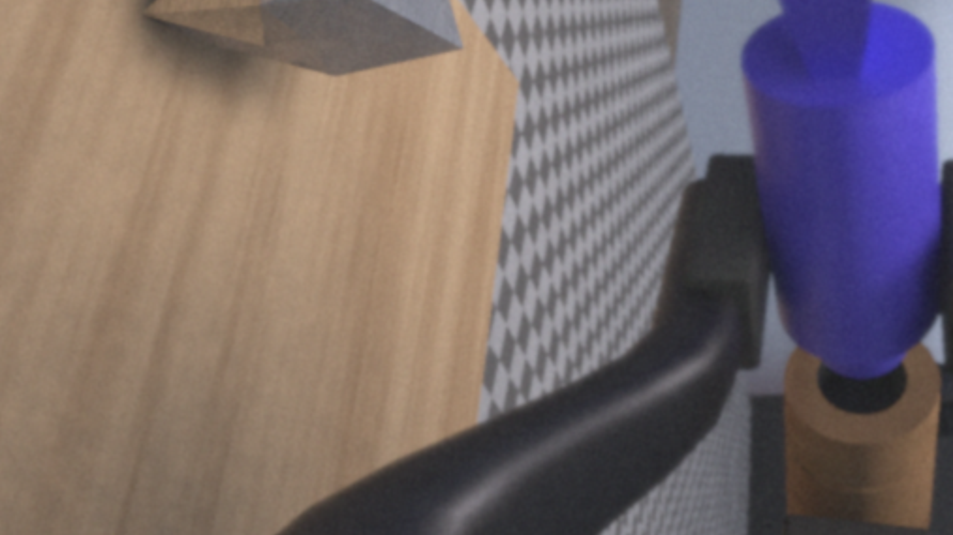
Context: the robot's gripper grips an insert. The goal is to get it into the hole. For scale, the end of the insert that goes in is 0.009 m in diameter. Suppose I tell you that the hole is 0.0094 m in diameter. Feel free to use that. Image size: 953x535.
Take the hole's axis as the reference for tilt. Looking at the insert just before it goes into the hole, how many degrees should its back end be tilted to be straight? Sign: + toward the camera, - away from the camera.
-2°
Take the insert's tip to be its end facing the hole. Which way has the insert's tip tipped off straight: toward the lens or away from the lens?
Away from the lens, by 2°.
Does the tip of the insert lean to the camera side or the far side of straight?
It leans to the far side, by 2°.
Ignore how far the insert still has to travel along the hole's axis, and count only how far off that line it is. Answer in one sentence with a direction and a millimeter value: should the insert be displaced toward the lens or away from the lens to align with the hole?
It should be displaced 4.7 mm away from the lens.
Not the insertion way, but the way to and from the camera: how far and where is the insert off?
4.7 mm too close to the camera
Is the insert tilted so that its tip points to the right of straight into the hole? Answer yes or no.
yes
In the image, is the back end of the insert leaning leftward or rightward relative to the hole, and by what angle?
Leftward, 4°
